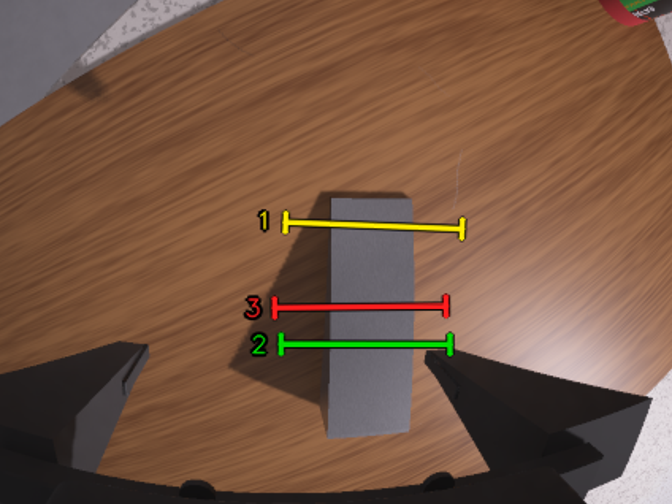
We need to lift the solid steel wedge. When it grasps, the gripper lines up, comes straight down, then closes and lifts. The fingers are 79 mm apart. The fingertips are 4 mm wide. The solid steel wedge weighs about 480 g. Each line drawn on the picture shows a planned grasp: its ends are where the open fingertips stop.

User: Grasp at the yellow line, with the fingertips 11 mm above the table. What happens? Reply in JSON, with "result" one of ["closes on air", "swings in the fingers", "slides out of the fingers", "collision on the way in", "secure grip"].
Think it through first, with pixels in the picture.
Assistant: Open fingertips: [285, 222] and [462, 228]
Way in: clear.
Between the pads: nothing. They close 4 mm short of it.
Answer: {"result": "closes on air"}
